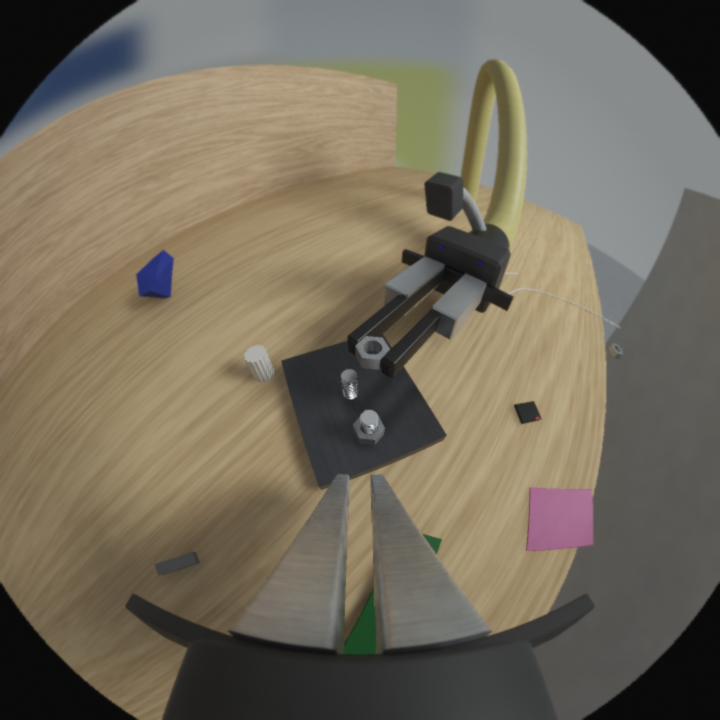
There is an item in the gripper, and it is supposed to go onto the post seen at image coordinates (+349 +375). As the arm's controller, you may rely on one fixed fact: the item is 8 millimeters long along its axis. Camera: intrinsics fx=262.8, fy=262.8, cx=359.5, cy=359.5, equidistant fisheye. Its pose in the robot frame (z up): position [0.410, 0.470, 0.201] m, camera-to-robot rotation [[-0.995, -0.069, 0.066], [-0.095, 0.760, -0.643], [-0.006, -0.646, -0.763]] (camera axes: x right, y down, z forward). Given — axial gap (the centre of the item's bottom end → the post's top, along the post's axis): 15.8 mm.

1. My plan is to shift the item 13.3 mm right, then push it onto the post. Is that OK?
No. That move goes the wrong way. Shift the item 13.3 mm left. Then guide it straight on.
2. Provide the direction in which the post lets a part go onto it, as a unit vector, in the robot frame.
[0.00, 0.00, -1.00]
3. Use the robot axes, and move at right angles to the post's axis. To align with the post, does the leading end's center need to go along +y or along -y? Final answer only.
+y
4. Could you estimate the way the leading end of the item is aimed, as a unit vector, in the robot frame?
[0.00, 0.00, -1.00]
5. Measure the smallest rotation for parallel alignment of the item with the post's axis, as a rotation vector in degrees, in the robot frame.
[0, 0, 0]
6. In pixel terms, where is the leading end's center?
(372, 357)
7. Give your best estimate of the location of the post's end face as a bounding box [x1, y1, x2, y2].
[341, 368, 357, 381]
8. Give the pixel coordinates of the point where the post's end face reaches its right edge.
(357, 375)
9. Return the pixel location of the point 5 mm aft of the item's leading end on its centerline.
(372, 351)
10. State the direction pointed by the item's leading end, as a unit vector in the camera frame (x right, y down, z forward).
[0.01, 0.65, 0.76]
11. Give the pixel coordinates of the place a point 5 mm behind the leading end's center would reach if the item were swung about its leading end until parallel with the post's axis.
(372, 351)
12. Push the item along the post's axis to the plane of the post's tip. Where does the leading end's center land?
(371, 375)
